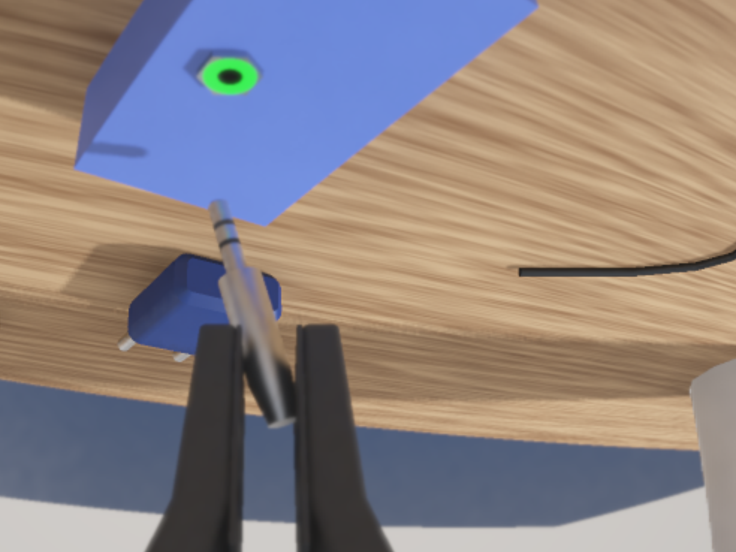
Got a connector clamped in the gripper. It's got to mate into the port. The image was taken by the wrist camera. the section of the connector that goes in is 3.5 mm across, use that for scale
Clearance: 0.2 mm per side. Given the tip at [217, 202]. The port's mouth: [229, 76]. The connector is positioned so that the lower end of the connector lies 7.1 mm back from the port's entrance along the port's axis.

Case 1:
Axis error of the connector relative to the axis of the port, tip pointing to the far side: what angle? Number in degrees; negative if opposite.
-2

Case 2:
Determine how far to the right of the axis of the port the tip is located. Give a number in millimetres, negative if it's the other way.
-1.3

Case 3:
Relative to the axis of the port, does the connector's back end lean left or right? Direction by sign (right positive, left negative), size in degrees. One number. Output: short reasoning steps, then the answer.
Tip at [217, 202]
30 mm back along its center line: [267, 371]
If it were straight, that would be at [211, 376]
The difference has a component of 56.3 px right
At about 6.71 px/mm, that's 56.3 / 6.71 = 8.4 mm
Its back end leans asin(8.4 / 30) = 16° that way, so its tip points left
So: +16

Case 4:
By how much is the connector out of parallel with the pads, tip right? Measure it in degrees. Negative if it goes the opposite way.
-16

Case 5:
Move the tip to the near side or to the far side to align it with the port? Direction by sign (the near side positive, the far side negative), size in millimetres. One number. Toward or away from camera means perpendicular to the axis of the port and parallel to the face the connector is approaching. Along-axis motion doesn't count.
+23.5

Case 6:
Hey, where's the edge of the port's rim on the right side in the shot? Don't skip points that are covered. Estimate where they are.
[243, 77]

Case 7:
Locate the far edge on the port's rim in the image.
[229, 85]

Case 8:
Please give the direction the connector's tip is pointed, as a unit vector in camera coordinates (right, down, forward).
[-0.28, -0.88, 0.39]

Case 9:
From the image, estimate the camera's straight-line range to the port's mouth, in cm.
11.3 cm

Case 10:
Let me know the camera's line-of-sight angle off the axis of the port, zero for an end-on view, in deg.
49

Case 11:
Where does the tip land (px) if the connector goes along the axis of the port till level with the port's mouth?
[218, 167]

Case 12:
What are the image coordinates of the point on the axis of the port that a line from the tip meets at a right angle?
[228, 114]
